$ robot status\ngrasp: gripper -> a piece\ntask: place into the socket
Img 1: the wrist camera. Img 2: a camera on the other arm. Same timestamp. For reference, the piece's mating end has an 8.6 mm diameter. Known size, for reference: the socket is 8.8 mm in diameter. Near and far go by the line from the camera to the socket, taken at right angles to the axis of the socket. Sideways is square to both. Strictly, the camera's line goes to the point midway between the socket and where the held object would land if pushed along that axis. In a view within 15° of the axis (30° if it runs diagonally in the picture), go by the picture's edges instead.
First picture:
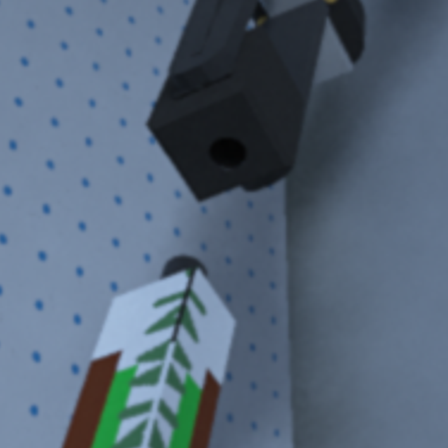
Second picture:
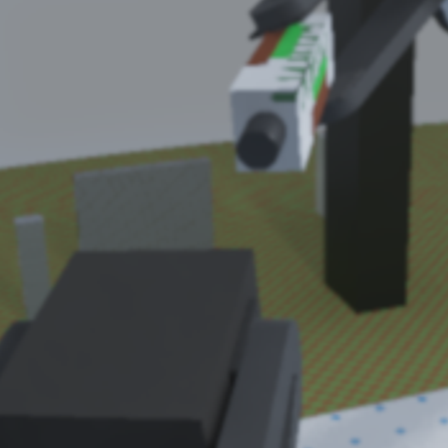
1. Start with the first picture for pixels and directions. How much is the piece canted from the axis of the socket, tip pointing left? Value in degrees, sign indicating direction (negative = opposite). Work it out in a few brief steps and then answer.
Tip at [185, 272]
30 mm back along its center line: [152, 384]
If it were straight, that would be at [157, 384]
The difference has a component of 5.2 px left
At about 6.01 px/mm, that's 5.2 / 6.01 = 0.9 mm
Its rear end leans asin(0.9 / 30) = 2° that way, so its tip points right
Answer: -2
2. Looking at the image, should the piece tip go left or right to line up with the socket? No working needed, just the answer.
Right
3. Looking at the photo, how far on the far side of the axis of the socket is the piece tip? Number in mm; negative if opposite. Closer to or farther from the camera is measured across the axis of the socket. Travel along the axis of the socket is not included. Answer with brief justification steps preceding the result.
The first picture: tip at [185, 272], socket at [227, 153]
The second picture: tip at [257, 151], socket at [161, 319]
Let g be the gap along the axis, d the offset away from the first picture's camera, and s the offset to the right in the first picture
s ≈ -2.2 mm
In the first picture it looks 23.7 mm out along the axis: 0.52 g + 0.85 d + 0.01 s = 23.7
In the second picture it looks 36.6 mm out along the axis: 0.6 g - 0.75 d + 0.28 s = 36.6
Solving: g = 54.9 mm, d = -5.7 mm
Answer: -5.7
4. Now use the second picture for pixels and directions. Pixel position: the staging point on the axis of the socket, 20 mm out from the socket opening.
[190, 250]
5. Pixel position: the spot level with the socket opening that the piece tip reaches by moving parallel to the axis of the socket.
[197, 306]
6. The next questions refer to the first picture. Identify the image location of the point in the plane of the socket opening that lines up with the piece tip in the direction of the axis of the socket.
[224, 131]
